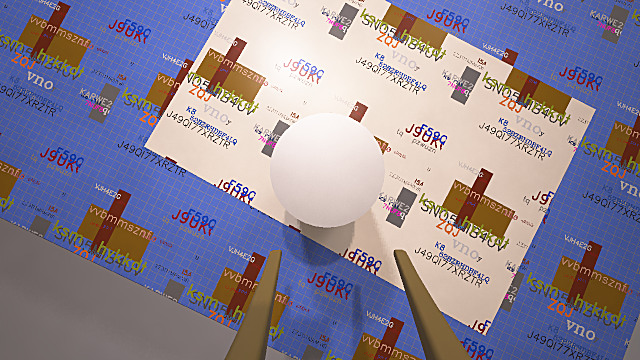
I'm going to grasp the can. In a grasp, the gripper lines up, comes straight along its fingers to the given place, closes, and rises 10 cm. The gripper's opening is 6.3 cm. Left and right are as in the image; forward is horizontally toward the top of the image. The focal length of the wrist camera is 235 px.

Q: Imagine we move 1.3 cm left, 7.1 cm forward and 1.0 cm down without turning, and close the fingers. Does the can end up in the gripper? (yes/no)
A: no

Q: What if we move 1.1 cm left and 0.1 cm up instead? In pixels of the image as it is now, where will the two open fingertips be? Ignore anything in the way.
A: (262, 252) and (375, 252)

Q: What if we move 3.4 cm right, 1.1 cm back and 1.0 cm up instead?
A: (344, 278) and (465, 278)

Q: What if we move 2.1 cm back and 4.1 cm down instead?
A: (290, 266) and (376, 266)

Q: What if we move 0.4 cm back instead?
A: (281, 259) and (393, 259)
